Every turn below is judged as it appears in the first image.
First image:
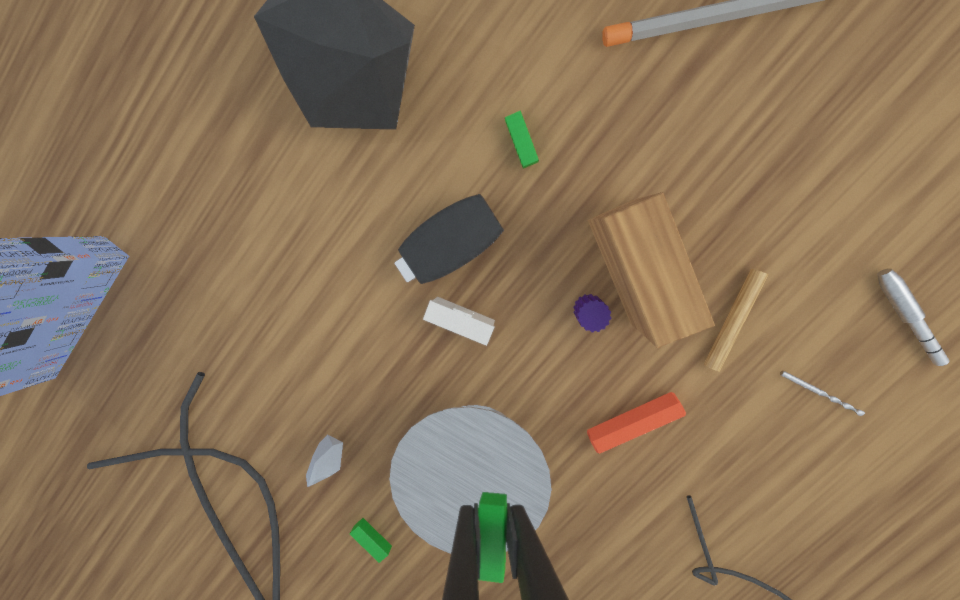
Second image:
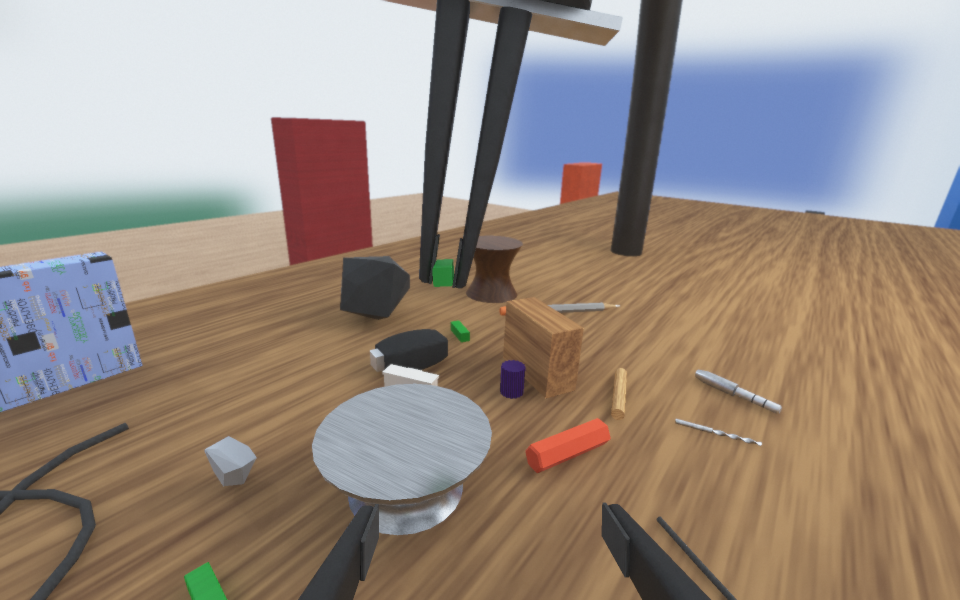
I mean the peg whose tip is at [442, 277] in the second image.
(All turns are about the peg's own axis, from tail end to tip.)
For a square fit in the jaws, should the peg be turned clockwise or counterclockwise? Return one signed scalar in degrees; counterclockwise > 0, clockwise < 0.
12

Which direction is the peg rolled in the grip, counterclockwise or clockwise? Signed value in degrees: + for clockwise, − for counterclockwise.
12

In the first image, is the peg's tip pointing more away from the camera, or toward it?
away

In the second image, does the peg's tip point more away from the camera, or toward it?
toward
